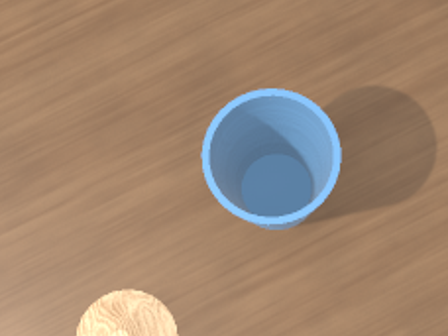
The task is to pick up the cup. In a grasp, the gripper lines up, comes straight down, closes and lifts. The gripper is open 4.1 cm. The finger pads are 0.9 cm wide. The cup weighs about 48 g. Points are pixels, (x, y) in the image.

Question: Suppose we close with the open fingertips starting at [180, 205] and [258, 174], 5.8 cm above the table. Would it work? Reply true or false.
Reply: true
